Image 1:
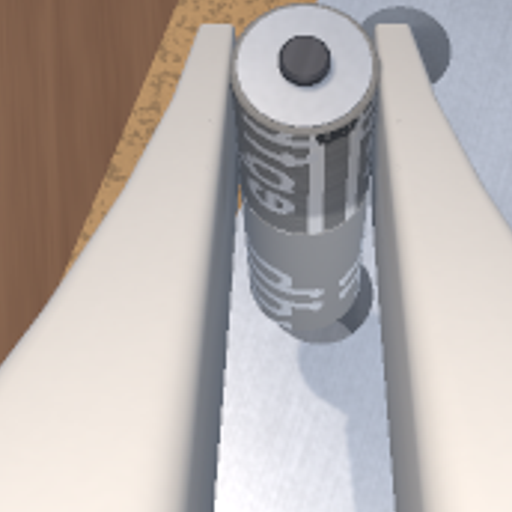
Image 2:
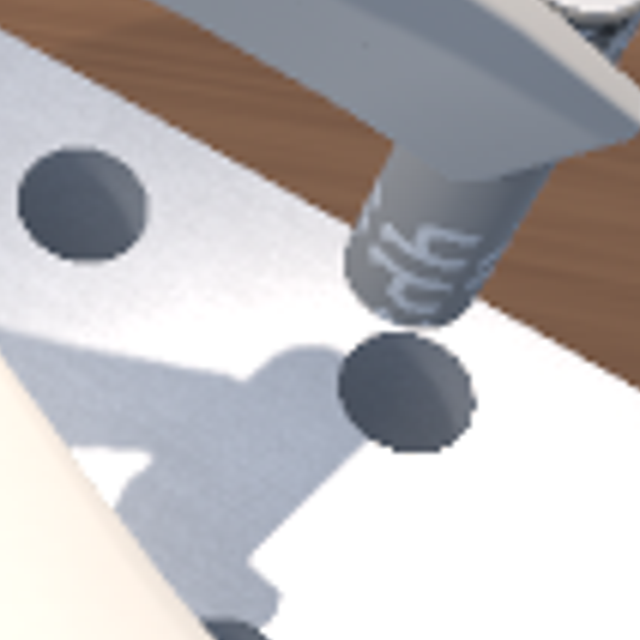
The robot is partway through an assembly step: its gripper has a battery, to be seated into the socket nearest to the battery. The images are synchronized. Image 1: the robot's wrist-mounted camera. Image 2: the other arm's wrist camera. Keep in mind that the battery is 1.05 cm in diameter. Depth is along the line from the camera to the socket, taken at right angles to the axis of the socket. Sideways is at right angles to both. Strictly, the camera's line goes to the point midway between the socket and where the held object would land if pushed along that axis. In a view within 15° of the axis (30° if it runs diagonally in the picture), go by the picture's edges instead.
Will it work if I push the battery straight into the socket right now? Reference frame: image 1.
No. Shift the battery 1.7 mm right and 4.2 mm to the far side. Then push it straight in.
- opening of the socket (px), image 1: [320, 292]
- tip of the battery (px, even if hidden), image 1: [304, 278]
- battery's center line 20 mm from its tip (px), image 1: [304, 197]
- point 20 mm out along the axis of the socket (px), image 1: [326, 222]
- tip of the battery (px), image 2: [409, 272]
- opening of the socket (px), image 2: [406, 392]
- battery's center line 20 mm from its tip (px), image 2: [481, 141]
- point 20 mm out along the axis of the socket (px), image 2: [472, 283]
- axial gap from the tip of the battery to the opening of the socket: 15.8 mm
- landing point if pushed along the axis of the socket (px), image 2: [361, 358]
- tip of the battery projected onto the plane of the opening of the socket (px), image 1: [301, 329]
